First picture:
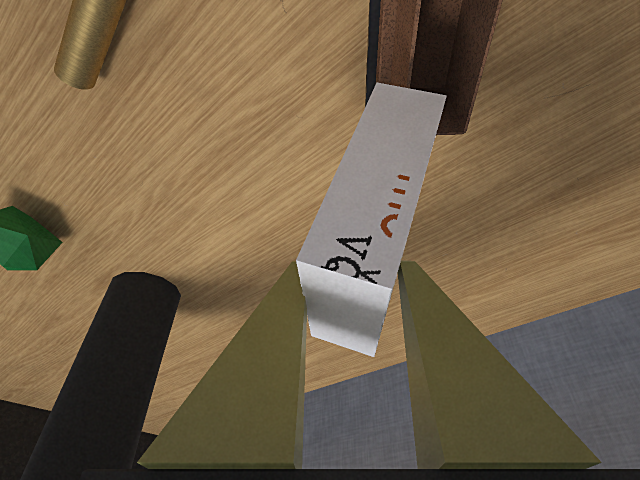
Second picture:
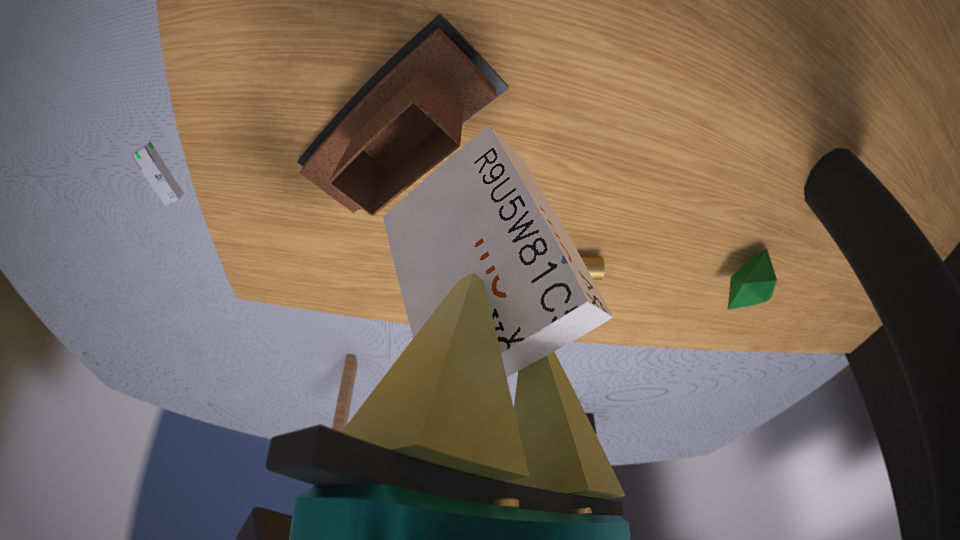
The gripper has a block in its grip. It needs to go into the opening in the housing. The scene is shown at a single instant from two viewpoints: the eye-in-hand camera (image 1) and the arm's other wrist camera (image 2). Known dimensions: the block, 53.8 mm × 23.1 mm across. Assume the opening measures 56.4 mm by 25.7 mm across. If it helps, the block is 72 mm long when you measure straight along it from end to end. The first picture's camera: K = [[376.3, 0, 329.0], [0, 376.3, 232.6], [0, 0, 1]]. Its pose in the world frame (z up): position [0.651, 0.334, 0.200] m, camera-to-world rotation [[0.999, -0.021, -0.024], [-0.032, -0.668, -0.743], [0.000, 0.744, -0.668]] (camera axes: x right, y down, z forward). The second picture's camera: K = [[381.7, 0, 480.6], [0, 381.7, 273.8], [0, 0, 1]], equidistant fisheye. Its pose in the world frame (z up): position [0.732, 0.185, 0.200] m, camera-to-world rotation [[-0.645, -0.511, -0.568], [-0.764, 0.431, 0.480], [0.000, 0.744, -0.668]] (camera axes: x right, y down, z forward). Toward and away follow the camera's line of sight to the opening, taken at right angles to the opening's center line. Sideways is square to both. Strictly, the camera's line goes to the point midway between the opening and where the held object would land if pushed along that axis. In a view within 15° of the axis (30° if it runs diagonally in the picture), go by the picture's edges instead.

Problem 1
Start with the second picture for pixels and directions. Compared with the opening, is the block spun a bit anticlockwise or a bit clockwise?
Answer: clockwise

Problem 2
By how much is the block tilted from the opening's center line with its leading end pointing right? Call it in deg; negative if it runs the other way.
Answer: -21

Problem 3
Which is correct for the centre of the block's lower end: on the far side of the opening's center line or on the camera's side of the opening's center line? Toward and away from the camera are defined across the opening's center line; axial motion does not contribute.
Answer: Camera's side

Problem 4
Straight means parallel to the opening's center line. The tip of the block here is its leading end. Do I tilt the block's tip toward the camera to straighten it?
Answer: No.

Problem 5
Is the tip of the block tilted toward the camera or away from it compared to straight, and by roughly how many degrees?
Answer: Toward the camera, 4°

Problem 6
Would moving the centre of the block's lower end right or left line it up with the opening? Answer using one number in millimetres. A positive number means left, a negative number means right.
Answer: 26.6
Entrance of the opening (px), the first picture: (446, 67)
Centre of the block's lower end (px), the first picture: (400, 149)
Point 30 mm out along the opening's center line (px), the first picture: (466, 110)
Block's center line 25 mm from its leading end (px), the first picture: (383, 197)
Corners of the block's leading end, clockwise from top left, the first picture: (376, 81), (446, 95), (418, 200), (367, 187)
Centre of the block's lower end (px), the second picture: (451, 185)
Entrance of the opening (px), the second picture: (389, 164)
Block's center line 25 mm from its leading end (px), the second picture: (471, 234)
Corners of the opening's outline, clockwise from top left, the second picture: (330, 183), (413, 103), (457, 145), (372, 214)
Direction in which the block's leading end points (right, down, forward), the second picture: [-0.32, -0.81, 0.50]
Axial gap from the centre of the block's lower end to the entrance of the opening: 19.3 mm
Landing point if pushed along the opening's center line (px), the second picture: (454, 159)
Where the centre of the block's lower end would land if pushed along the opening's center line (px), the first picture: (394, 121)
